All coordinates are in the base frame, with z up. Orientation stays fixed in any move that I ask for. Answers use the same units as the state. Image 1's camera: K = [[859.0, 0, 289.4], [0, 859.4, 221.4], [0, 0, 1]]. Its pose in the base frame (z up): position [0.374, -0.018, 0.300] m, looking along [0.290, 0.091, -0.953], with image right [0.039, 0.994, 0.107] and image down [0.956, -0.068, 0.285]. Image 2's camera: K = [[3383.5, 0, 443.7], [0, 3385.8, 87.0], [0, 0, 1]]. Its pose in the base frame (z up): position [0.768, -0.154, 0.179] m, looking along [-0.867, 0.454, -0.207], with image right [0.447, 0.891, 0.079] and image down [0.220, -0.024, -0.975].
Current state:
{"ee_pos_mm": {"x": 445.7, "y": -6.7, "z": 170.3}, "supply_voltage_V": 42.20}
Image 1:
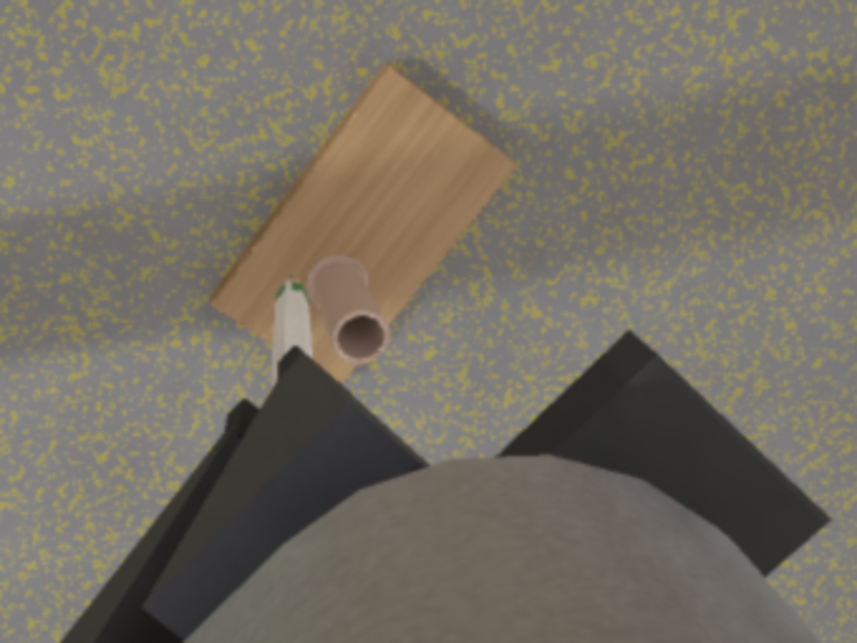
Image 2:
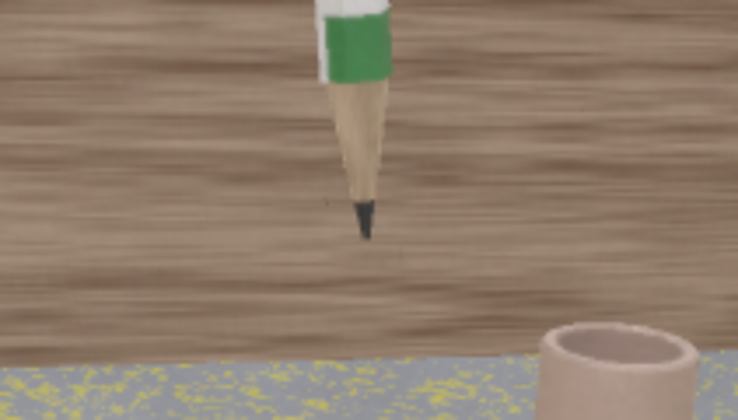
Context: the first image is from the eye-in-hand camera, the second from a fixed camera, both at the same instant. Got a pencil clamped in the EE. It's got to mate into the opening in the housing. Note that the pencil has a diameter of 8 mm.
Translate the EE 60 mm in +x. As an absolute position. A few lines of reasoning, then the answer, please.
Now at {"x": 445.7, "y": -6.7, "z": 170.3}
Move by {"x": 60.0, "y": 0.0, "z": 0.0}
x: 445.7 + 60.0 = 505.7
y: -6.7 + 0.0 = -6.7
z: 170.3 + 0.0 = 170.3
Answer: {"x": 505.7, "y": -6.7, "z": 170.3}
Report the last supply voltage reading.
42.20 V
